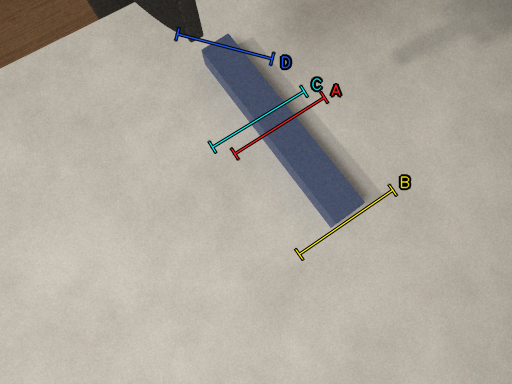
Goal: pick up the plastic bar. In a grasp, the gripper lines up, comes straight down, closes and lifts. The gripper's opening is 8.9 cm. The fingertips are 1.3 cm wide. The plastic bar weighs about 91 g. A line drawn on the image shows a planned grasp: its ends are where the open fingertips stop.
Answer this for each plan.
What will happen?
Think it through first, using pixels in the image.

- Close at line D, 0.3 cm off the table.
Open fingertips: (177, 34) and (272, 58)
Way in: clear.
The fingers overlap it by 1.7 cm from their tips.
They meet a corner or a slope.
That's too steep for friction to hold.
Answer: It slips out as the fingers close.
